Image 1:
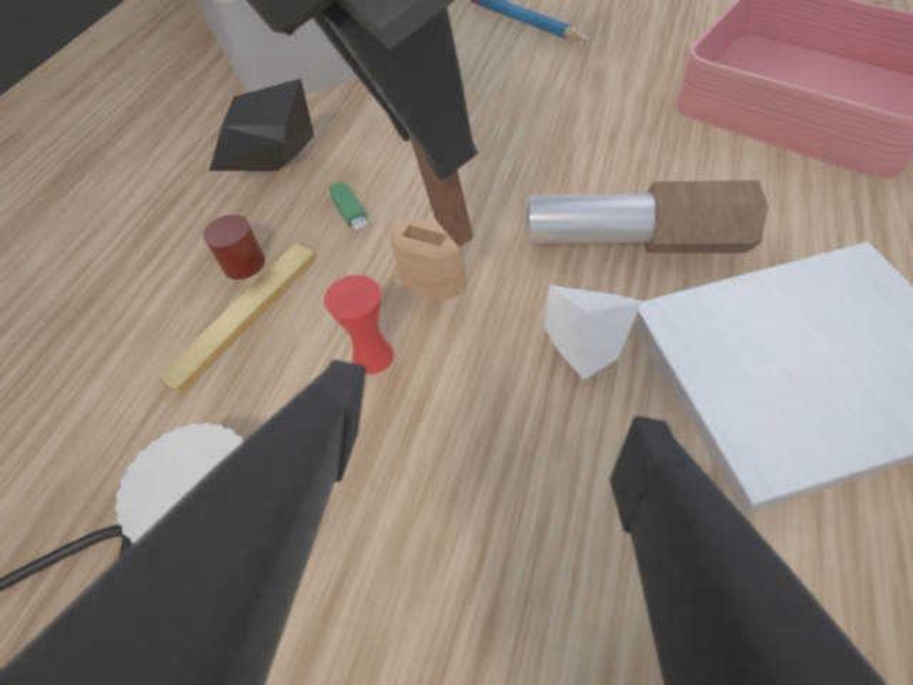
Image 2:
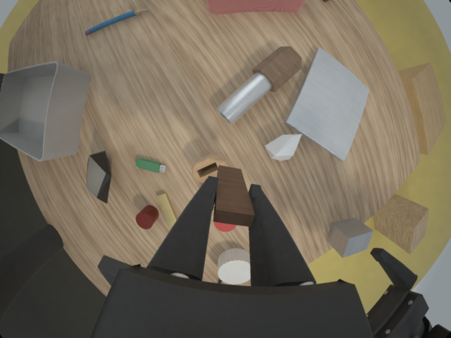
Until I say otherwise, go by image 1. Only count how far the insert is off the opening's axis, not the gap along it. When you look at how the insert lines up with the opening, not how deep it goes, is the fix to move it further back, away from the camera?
Yes
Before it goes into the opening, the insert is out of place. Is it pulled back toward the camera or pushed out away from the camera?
Pulled back
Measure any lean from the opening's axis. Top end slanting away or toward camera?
toward
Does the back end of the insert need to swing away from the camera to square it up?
Yes
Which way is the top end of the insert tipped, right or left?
It's tipped left.
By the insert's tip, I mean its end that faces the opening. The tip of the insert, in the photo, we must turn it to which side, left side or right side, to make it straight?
left
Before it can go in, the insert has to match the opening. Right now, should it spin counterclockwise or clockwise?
counterclockwise
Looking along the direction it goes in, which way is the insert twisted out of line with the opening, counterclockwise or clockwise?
It's twisted 35° clockwise out of line.
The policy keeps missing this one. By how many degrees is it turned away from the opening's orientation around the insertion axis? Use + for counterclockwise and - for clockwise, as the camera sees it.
-35°
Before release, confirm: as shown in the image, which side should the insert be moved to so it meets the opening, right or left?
Left
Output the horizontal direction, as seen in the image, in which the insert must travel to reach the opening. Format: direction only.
left
